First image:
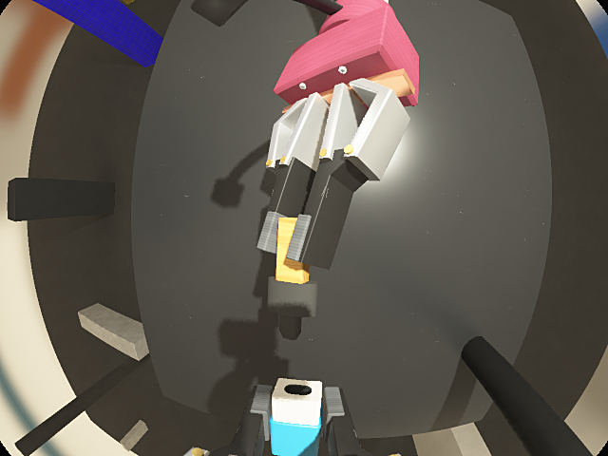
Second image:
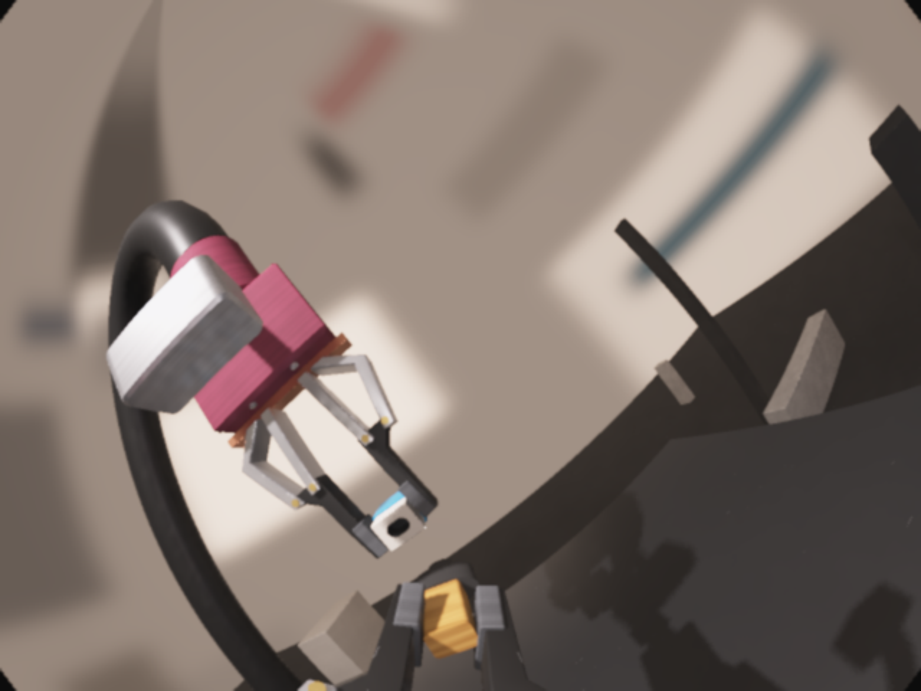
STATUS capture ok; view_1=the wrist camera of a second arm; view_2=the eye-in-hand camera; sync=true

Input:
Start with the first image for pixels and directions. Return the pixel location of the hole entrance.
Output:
(298, 389)
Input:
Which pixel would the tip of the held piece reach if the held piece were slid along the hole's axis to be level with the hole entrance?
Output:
(289, 364)
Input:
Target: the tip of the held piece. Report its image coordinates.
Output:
(289, 337)
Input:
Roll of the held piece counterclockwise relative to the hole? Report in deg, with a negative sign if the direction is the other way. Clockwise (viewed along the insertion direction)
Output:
-15
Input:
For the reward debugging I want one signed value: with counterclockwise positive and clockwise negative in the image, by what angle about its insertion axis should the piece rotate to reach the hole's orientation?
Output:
15°
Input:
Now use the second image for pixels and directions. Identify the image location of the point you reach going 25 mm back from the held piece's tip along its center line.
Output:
(443, 586)
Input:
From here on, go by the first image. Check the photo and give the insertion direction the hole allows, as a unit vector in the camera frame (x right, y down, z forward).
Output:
[-0.04, 1.00, -0.02]
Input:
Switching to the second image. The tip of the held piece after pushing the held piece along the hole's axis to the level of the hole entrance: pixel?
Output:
(438, 551)
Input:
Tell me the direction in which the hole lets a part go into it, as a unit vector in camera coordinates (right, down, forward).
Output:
[-0.11, 0.23, 0.97]
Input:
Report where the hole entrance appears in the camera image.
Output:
(398, 527)
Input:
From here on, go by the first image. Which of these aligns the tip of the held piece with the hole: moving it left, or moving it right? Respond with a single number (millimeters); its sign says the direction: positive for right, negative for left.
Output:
5
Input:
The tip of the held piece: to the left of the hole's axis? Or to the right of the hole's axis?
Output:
left
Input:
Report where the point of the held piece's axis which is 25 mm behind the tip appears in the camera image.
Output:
(291, 296)
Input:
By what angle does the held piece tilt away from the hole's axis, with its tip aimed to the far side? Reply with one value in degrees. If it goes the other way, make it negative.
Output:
-1
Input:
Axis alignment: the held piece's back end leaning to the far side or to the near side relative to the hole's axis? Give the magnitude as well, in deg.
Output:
1 deg to the far side
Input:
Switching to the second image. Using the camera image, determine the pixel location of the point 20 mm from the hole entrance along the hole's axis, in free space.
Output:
(395, 539)
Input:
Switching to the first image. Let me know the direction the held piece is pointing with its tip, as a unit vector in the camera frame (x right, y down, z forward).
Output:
[-0.05, 1.00, -0.03]
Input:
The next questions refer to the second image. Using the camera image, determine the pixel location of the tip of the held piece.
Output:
(440, 564)
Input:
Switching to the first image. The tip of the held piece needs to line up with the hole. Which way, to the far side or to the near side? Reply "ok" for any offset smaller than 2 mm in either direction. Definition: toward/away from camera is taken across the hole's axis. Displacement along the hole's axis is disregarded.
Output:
near side
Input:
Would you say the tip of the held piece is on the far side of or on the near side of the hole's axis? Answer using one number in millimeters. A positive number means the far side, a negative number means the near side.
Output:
25
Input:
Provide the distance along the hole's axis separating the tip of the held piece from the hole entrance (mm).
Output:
19
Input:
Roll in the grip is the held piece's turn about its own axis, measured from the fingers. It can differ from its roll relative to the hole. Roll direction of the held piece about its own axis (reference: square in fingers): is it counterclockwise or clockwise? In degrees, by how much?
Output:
25 deg counterclockwise
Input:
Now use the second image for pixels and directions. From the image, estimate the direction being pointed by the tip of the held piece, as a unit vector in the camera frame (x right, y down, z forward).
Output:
[-0.11, 0.21, 0.97]
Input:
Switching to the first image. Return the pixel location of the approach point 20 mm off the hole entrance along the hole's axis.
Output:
(299, 358)
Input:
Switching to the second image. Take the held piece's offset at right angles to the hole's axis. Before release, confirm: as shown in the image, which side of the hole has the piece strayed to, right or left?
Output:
Right
